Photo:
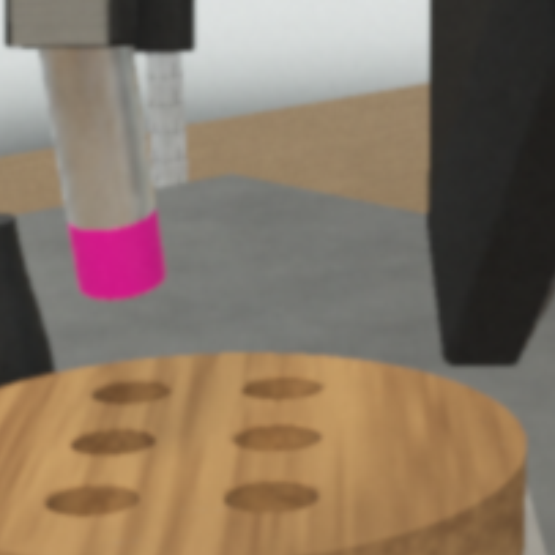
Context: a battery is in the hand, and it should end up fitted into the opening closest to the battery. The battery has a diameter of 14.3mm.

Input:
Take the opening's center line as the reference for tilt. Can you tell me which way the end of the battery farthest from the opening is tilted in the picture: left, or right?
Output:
Left

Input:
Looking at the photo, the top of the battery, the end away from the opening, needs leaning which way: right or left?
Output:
right

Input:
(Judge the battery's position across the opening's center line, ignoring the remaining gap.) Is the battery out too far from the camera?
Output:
No

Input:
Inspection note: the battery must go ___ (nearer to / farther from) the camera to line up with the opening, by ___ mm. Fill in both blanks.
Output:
Farther from, 2.5 mm

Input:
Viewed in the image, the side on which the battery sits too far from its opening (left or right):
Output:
Right

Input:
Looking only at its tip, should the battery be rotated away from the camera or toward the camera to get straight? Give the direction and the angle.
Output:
Toward the camera, 11°

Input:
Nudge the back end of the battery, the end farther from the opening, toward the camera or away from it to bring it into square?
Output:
Away from it
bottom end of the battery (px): (122, 281)
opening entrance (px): (92, 498)
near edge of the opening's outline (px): (93, 514)
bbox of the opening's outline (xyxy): [46, 481, 139, 514]
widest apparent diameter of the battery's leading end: 88 px
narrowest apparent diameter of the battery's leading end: 36 px
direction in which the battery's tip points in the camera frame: [0.17, 0.83, 0.53]
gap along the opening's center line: 37.9 mm
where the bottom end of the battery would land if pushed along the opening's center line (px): (136, 500)
